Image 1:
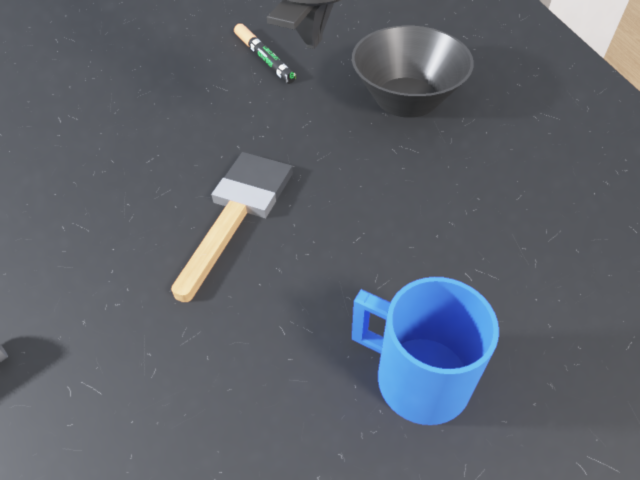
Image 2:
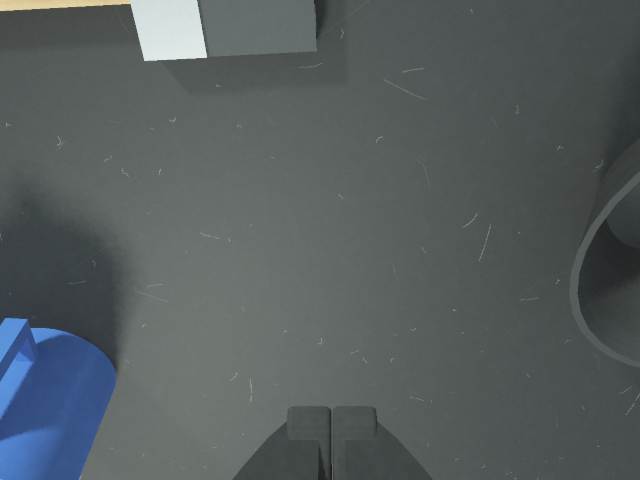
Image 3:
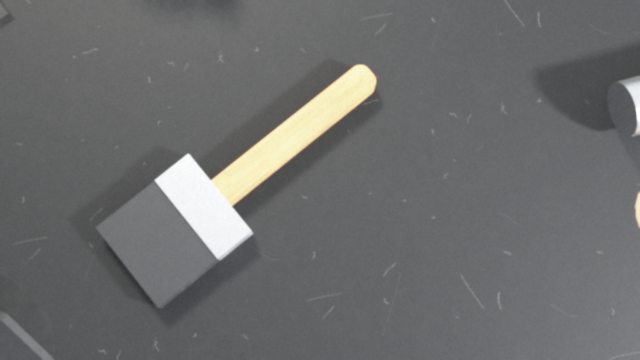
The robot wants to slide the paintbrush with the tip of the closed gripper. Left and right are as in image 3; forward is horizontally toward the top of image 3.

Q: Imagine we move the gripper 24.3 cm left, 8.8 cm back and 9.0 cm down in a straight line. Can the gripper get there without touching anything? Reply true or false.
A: true
